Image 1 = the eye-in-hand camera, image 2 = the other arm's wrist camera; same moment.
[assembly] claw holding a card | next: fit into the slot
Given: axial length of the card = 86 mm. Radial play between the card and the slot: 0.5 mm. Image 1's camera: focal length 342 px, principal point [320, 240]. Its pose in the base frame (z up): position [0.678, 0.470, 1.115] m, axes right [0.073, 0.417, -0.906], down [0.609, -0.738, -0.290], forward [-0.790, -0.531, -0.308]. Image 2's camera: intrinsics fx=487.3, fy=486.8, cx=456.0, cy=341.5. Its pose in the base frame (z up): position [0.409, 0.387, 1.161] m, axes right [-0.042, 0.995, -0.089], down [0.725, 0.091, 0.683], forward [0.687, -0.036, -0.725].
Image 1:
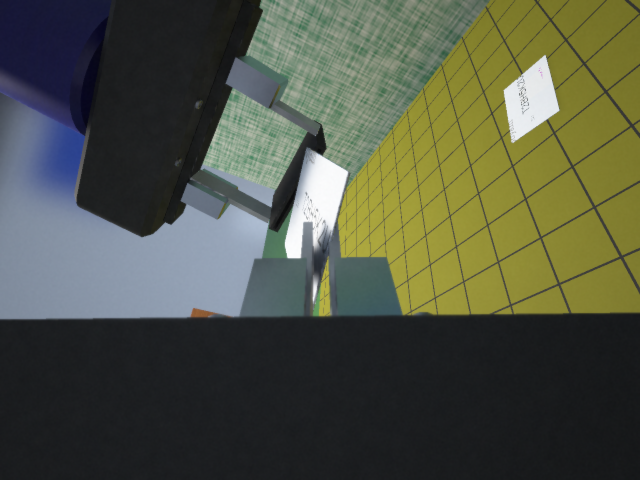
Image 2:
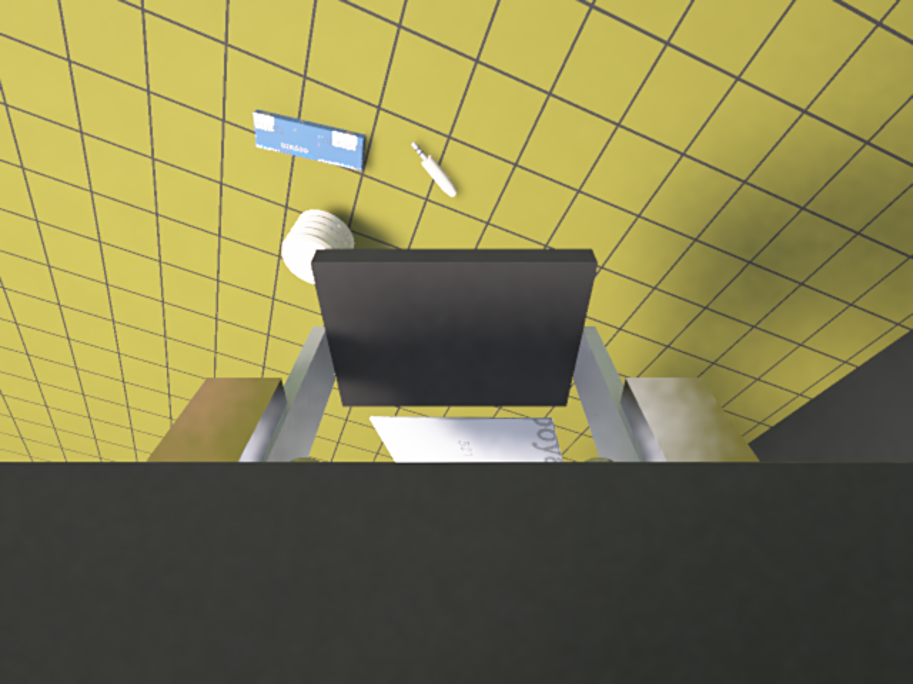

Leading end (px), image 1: [295, 197]
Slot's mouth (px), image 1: [295, 191]
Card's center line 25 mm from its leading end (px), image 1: [301, 209]
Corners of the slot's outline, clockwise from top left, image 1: [318, 148], [321, 150], [276, 228], [273, 227]
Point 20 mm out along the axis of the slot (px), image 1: [295, 209]
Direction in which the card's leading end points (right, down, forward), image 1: [-0.17, -0.33, 0.93]
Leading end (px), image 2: [454, 417]
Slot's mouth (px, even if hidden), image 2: [454, 399]
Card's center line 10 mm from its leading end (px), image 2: [464, 439]
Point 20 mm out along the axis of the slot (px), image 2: [454, 445]
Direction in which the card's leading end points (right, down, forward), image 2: [-0.27, -0.74, -0.62]
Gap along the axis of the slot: 7 mm
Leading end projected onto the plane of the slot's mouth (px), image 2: [454, 399]
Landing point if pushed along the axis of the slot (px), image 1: [296, 191]
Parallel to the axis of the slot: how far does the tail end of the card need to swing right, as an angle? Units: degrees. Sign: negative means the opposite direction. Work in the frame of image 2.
-16
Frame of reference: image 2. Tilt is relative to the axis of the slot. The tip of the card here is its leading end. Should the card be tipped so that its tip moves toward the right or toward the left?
Its tip should move toward the right.
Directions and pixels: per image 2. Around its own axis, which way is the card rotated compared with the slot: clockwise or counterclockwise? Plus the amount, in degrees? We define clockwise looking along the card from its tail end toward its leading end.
14 deg counterclockwise
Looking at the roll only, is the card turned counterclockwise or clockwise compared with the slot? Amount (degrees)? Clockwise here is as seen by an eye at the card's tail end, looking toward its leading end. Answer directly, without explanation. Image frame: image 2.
14 deg counterclockwise
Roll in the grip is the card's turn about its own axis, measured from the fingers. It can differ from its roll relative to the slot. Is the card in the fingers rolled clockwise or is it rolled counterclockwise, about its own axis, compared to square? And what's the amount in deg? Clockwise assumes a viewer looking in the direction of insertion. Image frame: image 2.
15 deg clockwise
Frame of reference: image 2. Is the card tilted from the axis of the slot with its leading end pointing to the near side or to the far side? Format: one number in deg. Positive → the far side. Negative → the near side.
1
